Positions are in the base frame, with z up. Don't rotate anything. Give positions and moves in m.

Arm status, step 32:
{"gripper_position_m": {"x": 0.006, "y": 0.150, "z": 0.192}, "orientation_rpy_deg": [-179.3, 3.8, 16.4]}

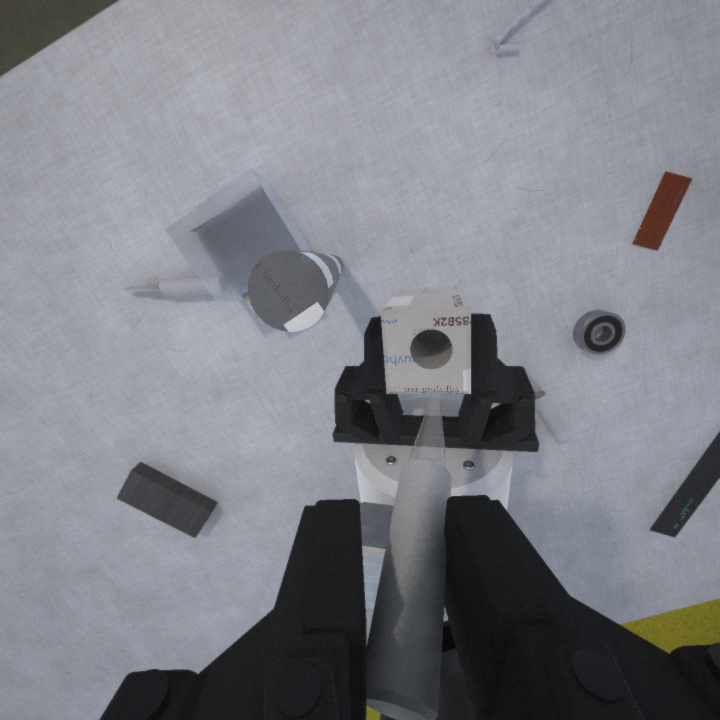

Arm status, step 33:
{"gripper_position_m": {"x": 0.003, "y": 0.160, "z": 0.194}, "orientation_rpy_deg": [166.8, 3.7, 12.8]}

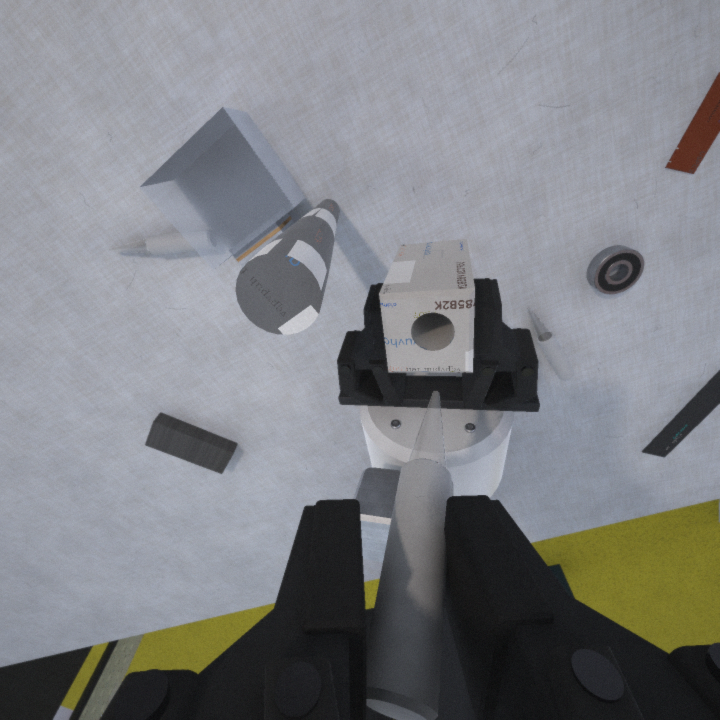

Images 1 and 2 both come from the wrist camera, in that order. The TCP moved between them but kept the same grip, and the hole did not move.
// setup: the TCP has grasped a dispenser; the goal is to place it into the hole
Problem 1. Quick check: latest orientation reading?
[166.8, 3.7, 12.8]

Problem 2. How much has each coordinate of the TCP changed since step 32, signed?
{"x": -0.003, "y": 0.010, "z": 0.002}
